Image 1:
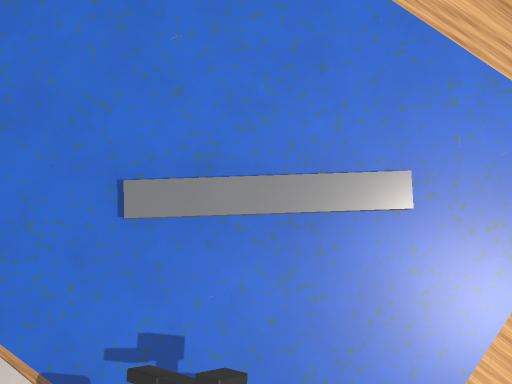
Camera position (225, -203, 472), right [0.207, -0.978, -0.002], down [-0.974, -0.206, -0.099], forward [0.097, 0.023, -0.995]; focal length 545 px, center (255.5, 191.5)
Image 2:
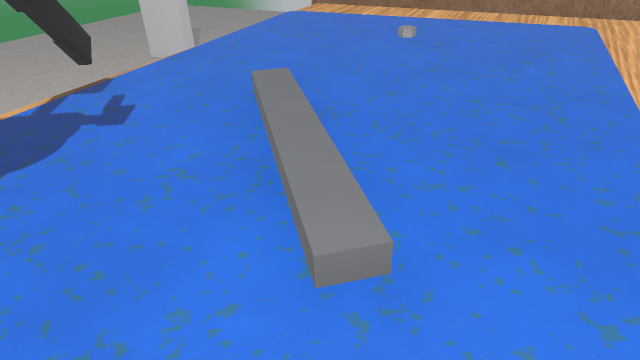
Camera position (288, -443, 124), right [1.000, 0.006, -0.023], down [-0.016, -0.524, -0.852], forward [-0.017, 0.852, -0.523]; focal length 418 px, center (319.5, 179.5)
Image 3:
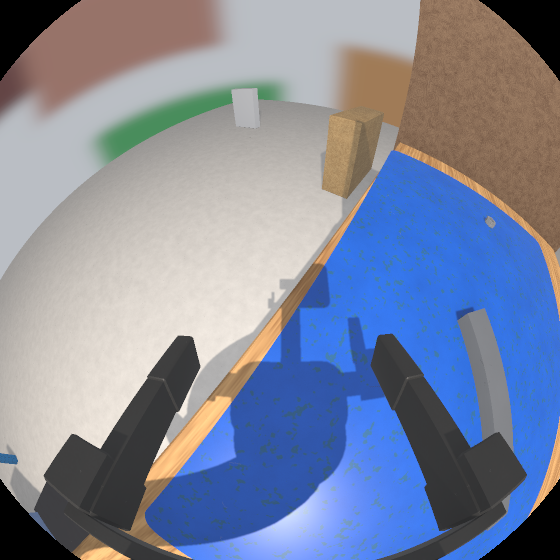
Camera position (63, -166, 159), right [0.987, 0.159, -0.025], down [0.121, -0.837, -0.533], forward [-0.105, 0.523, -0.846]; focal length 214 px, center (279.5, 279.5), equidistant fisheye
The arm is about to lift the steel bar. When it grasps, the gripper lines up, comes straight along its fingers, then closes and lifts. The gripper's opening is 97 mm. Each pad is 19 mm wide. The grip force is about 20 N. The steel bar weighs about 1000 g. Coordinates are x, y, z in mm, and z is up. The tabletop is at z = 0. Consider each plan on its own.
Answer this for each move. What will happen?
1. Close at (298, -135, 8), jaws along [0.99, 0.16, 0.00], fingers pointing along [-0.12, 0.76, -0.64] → A finger hits the steel bar on the way in.
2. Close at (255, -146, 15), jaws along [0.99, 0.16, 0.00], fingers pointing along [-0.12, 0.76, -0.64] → It swings in the fingers, since they grip too far from its center of mass.
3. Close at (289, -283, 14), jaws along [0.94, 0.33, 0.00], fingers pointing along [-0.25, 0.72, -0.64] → It swings in the fingers, since they grip too far from its center of mass.
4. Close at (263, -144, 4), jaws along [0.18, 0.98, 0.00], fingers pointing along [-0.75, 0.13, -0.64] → A finger hits the steel bar on the way in.
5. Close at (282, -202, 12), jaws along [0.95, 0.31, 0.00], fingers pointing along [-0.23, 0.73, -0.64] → It's held firmly, and lifts cleanly.
